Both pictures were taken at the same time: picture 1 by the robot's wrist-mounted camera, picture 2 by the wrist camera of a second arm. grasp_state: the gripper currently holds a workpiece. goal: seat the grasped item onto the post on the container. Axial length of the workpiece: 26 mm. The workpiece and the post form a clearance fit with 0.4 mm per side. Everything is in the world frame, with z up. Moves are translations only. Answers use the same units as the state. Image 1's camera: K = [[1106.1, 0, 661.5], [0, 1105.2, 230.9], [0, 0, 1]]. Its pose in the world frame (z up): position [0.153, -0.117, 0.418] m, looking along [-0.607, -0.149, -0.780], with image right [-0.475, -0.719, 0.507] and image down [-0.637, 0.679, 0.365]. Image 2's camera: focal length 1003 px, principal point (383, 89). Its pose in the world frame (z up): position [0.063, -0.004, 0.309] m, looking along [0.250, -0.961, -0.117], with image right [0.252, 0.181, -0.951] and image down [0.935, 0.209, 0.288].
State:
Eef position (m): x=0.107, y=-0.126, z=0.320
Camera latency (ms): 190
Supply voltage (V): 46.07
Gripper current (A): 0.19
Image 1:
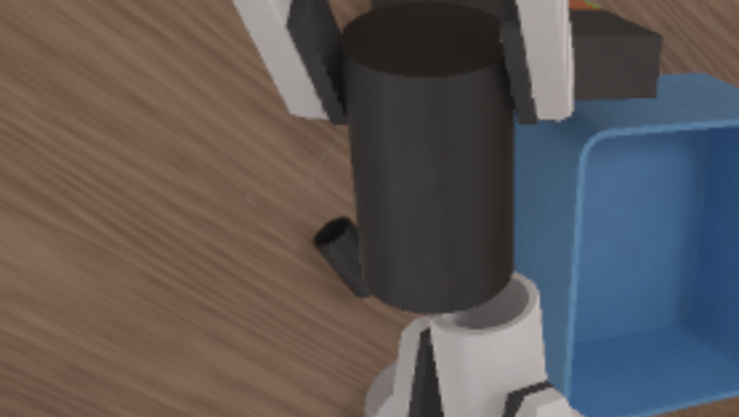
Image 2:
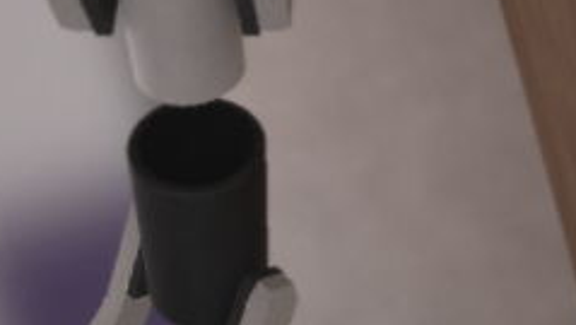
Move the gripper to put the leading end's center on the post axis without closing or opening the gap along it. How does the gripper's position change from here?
x=-0.002, y=-0.004, z=-0.001
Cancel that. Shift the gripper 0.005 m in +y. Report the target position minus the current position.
x=0.000, y=0.005, z=0.000
